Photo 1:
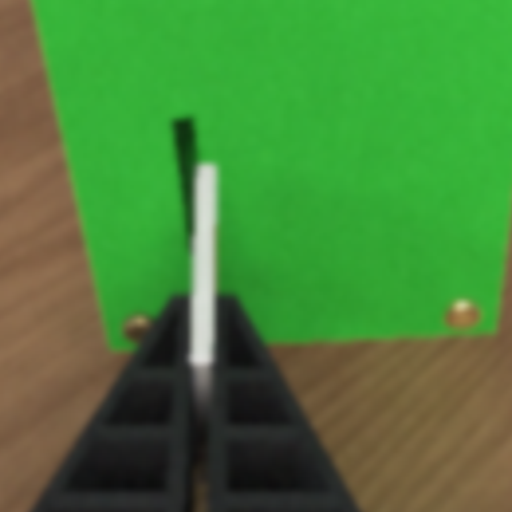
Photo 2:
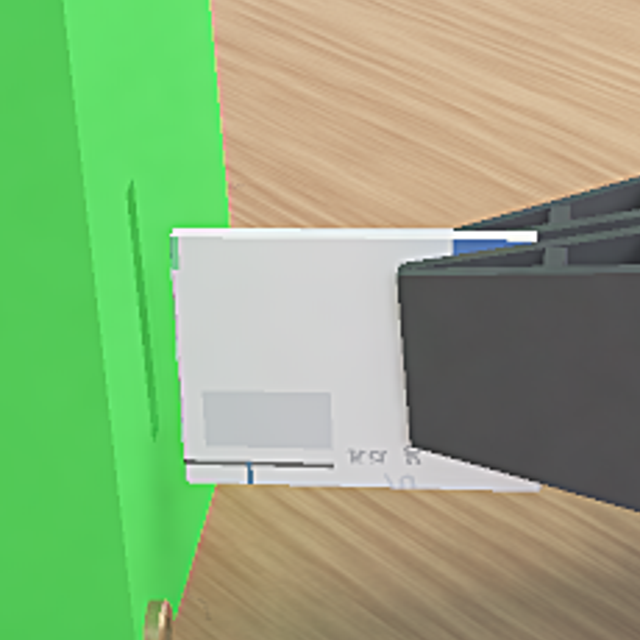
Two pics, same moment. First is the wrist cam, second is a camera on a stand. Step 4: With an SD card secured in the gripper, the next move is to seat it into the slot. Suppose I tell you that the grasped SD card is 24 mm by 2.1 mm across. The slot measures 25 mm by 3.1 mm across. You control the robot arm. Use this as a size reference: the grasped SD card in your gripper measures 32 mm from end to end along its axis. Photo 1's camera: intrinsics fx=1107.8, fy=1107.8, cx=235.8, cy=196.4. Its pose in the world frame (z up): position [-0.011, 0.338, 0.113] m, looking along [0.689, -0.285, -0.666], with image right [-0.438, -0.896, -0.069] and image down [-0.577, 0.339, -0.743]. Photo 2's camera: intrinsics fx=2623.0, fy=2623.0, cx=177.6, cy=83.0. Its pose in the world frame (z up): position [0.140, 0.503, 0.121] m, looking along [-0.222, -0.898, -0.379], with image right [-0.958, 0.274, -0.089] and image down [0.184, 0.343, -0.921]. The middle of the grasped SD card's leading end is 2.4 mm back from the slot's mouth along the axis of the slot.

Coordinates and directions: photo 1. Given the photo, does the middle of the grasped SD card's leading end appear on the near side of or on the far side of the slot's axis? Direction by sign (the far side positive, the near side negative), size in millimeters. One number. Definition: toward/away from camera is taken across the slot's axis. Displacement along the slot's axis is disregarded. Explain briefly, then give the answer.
Photo 1: leading end at (208, 231), slot at (191, 190)
Photo 2: leading end at (179, 356), slot at (143, 312)
Let g be the gap along the axis, d the offset away from photo 1's camera, and s the offset to the right in photo 1
s ≈ 2.4 mm
In photo 1 it looks 5.4 mm out along the axis: 0.66 g + 0.75 d - 0.01 s = 5.4
In photo 2 it looks 3.2 mm out along the axis: 0.98 g + 0.07 d + 0.19 s = 3.2
Solving: g = 2.4 mm, d = 5.1 mm
=> 5.1

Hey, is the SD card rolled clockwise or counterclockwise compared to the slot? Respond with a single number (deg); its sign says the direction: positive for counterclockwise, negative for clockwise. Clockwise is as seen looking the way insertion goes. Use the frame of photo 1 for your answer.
-4

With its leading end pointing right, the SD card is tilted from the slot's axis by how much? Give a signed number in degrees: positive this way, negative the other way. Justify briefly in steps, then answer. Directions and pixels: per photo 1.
Leading end at (208, 231)
30 mm back along its center line: (204, 412)
If it were straight, that would be at (203, 410)
The difference has a component of 0.6 px right
At about 8.64 px/mm, that's 0.6 / 8.64 = 0.1 mm
Its rear end leans asin(0.1 / 30) = 0° that way
=> 0

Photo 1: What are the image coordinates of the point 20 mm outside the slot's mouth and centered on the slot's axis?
(187, 300)

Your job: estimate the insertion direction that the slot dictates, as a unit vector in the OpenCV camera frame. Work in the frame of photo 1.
[0.00, -0.67, 0.74]

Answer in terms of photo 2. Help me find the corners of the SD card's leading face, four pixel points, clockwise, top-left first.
(172, 227), (189, 471), (185, 481), (168, 236)

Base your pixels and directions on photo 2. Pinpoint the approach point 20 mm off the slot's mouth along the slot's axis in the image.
(368, 313)

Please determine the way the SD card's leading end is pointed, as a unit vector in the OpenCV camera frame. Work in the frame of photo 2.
[-0.98, 0.00, 0.19]

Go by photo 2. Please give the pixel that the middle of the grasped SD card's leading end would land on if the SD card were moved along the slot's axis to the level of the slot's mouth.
(152, 356)

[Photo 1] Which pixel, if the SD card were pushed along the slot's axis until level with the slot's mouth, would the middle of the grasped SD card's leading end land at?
(208, 219)

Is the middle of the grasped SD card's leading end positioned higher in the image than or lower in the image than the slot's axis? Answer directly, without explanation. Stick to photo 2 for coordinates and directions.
Lower

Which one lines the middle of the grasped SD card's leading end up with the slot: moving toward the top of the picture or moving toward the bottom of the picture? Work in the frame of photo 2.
Up

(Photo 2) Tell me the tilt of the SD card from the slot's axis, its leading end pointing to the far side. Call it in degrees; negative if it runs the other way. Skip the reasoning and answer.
0
